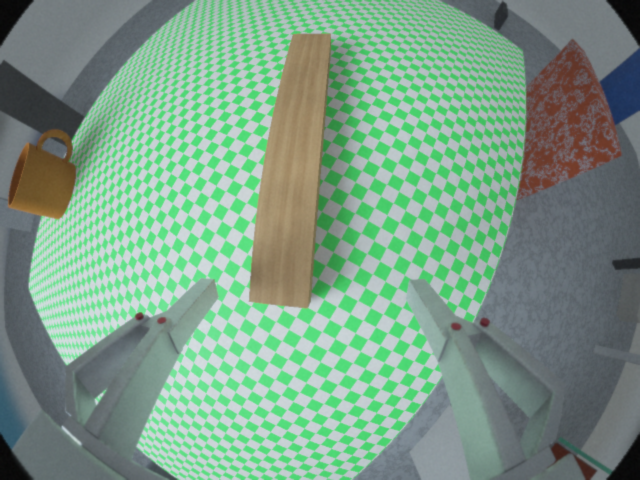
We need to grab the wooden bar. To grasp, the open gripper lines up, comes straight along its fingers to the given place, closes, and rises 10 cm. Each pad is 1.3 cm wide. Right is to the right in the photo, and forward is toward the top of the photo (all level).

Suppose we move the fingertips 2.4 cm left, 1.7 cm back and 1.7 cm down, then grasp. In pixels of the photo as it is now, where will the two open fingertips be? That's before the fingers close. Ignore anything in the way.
[198, 308] and [361, 315]

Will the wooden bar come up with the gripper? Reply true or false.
false

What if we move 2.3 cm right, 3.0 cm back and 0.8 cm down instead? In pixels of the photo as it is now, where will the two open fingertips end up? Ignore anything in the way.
[258, 337] and [435, 333]

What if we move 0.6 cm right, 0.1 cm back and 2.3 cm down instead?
[239, 288] and [403, 288]
